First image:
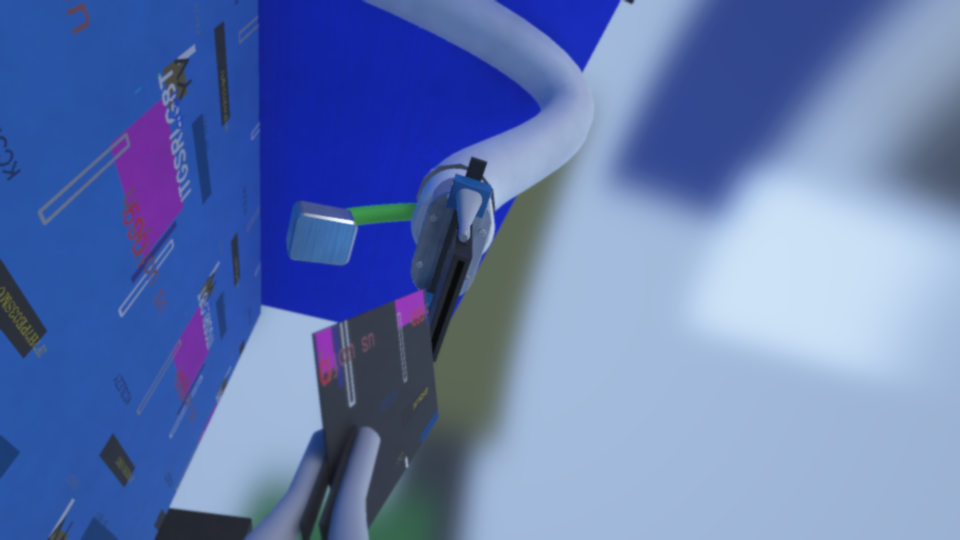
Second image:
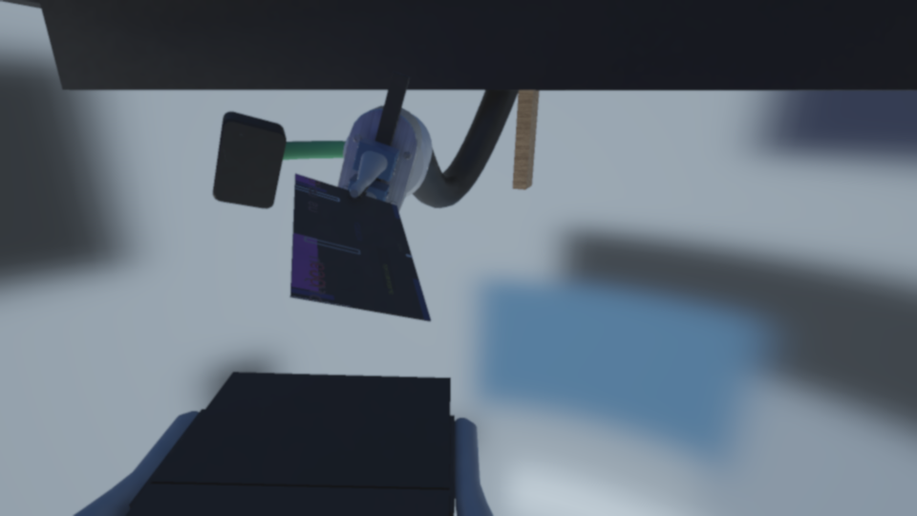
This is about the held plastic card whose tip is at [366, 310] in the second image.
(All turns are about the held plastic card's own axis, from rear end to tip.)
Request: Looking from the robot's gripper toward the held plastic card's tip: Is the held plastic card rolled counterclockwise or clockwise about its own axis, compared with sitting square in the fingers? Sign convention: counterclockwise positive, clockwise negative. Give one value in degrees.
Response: 6

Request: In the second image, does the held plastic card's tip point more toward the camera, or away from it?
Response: toward

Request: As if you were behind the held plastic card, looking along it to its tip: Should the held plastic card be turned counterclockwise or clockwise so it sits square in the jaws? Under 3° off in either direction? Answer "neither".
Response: clockwise

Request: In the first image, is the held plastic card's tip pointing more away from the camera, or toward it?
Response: away
